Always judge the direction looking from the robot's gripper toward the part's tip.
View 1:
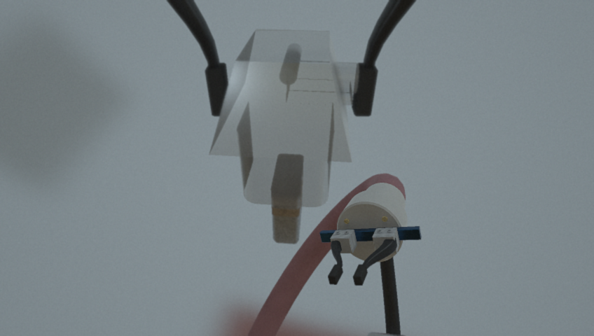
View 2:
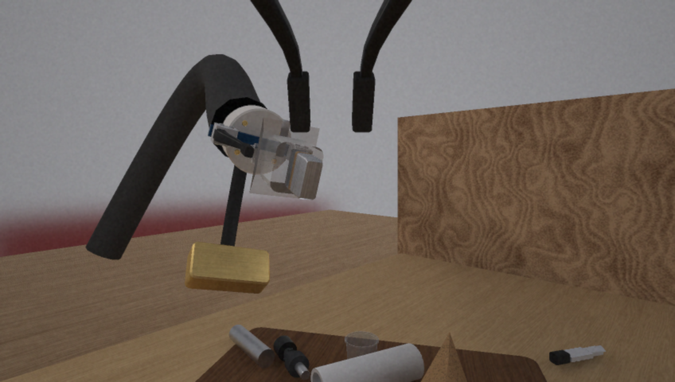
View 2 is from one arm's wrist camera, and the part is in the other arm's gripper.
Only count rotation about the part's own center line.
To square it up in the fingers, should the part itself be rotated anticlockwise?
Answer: yes
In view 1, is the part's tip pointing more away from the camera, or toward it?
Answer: away
